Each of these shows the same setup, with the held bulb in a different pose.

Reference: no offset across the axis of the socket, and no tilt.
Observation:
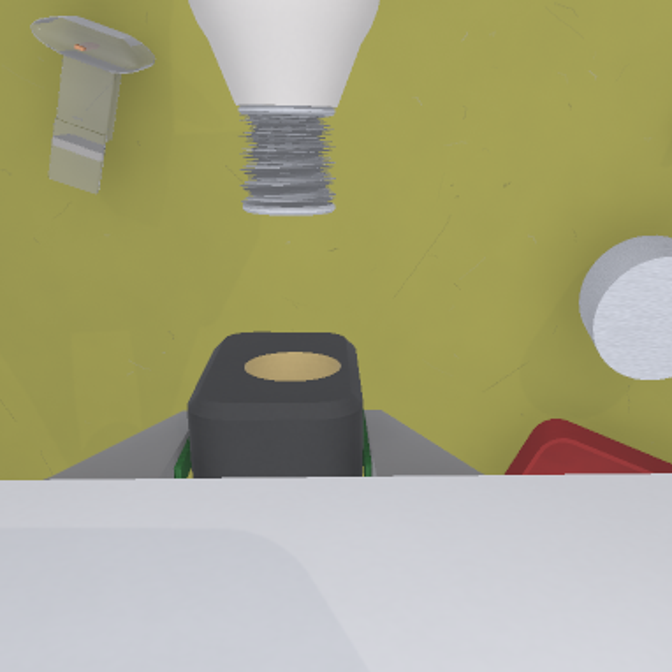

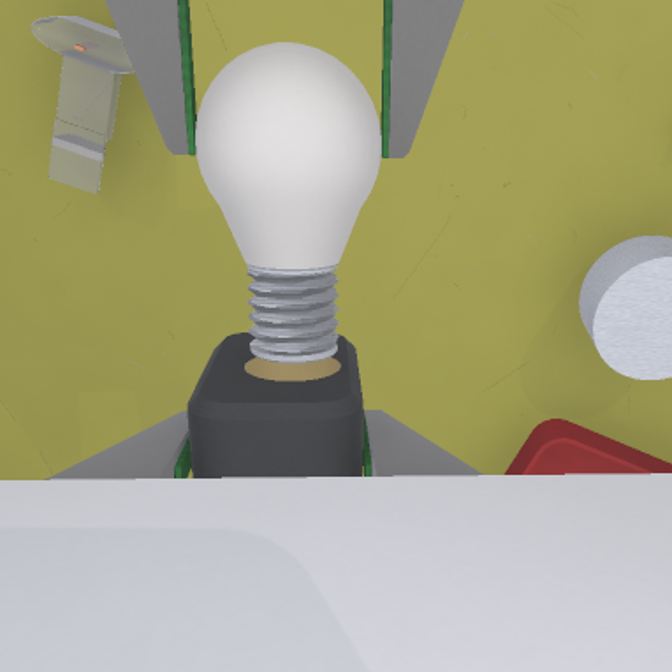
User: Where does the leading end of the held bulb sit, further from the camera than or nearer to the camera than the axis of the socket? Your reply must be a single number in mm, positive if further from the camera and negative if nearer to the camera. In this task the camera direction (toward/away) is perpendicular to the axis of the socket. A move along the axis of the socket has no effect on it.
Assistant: -1

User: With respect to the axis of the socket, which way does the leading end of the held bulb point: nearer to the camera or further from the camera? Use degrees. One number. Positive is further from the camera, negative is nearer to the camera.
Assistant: 0

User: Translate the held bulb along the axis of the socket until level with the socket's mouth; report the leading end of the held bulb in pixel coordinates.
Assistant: [294, 366]

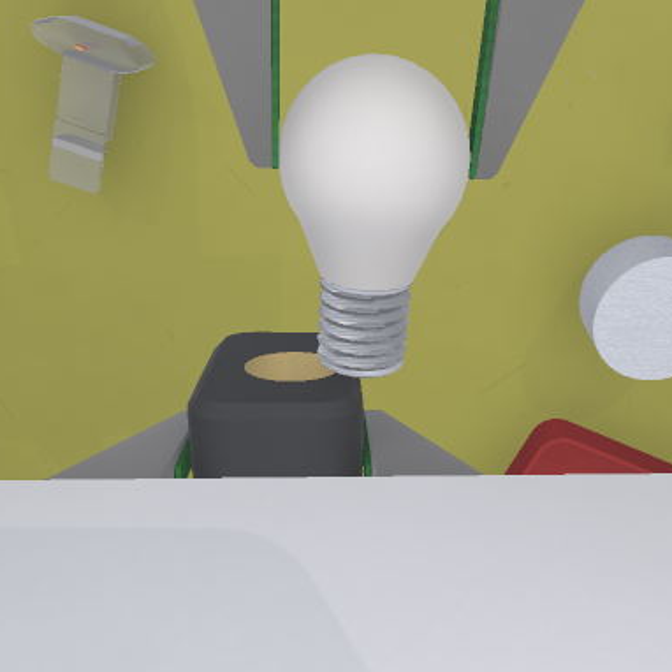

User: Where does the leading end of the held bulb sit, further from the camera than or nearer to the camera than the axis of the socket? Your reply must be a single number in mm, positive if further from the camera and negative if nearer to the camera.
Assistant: -1

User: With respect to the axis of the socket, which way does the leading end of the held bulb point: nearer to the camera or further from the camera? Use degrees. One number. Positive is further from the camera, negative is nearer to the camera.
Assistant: 9

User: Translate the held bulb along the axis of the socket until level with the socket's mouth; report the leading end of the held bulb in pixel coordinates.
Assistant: [360, 367]

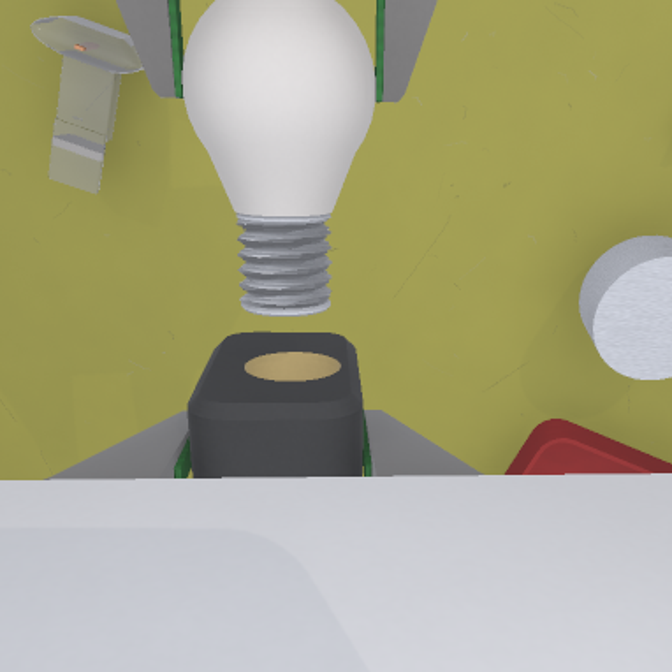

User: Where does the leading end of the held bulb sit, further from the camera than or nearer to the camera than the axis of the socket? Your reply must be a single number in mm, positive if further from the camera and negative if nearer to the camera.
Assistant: -2

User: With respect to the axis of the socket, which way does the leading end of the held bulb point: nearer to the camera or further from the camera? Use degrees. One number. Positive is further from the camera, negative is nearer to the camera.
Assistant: 0

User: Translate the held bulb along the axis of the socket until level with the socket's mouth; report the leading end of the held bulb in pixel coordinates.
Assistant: [287, 368]

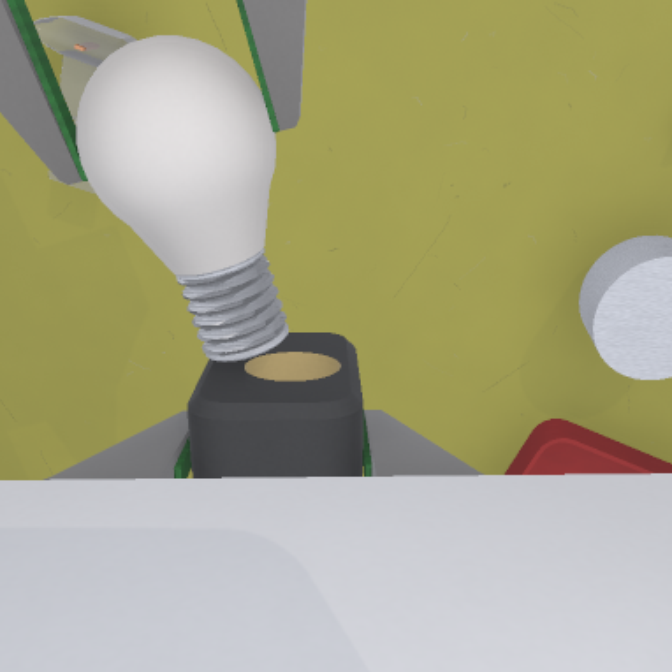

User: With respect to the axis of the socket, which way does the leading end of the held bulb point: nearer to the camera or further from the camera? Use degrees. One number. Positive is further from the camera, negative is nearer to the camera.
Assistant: 7

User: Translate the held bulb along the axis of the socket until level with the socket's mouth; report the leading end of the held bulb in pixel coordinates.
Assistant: [249, 366]

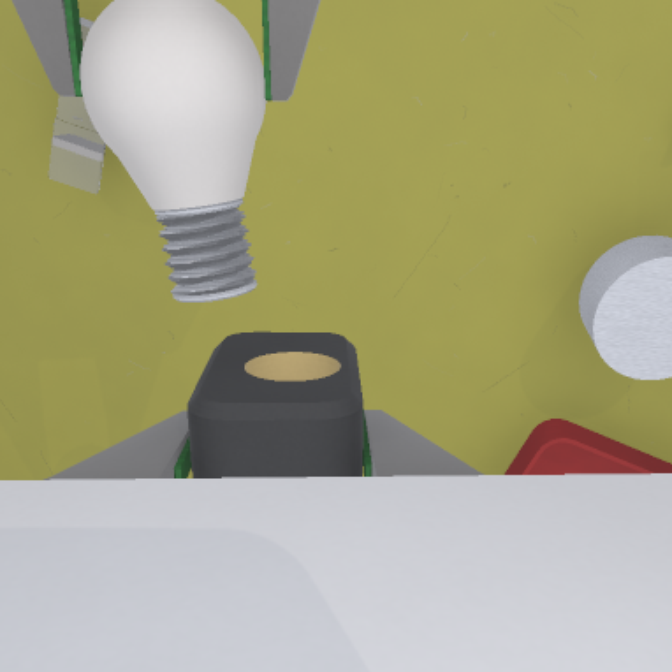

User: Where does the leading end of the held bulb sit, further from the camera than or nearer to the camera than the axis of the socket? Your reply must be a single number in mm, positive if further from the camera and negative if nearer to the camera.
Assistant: 10

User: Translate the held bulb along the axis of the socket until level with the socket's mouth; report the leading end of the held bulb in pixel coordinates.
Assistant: [219, 353]

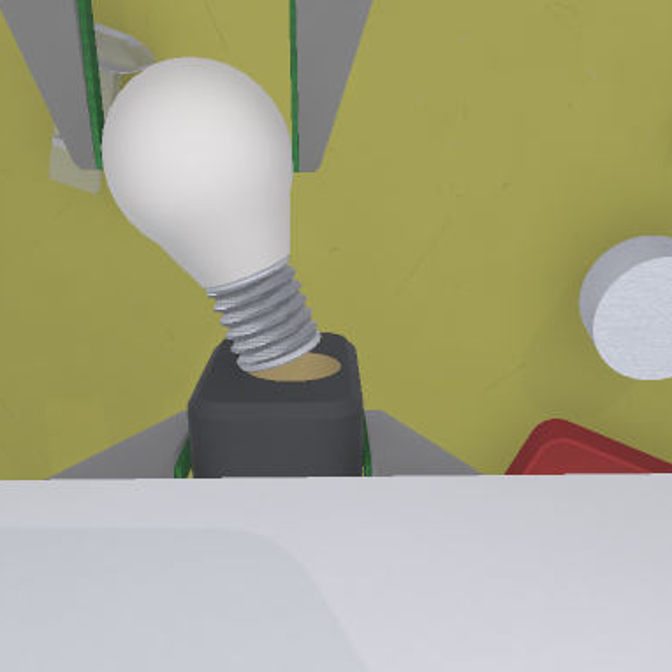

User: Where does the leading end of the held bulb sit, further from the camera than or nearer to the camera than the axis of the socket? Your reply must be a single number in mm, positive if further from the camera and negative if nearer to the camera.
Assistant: -1

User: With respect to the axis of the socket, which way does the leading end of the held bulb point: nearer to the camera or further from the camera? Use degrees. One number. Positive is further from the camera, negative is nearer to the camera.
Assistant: 0

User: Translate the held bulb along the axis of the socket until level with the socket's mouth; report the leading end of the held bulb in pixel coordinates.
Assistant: [281, 367]

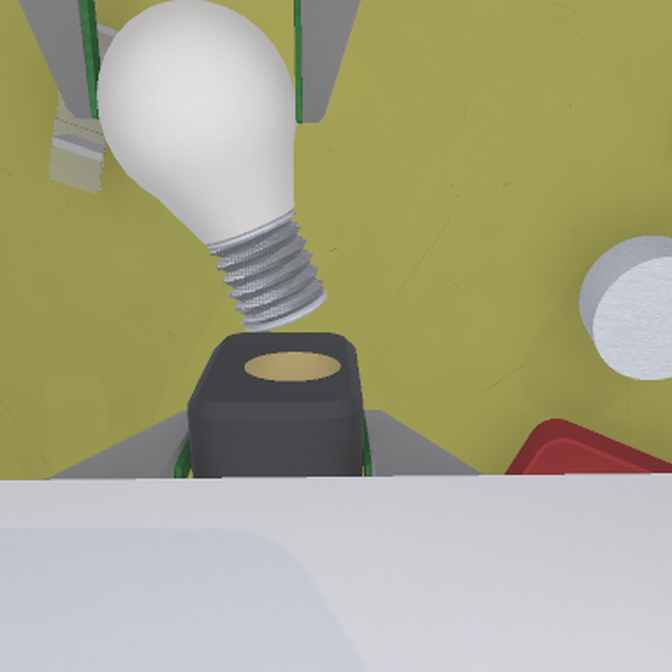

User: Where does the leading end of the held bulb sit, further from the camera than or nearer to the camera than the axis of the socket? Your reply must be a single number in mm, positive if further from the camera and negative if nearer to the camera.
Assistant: -3

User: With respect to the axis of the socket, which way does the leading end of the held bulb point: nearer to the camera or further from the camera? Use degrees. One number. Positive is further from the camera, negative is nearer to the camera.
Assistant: 1

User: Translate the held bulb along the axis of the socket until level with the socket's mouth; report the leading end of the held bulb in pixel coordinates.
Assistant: [288, 369]
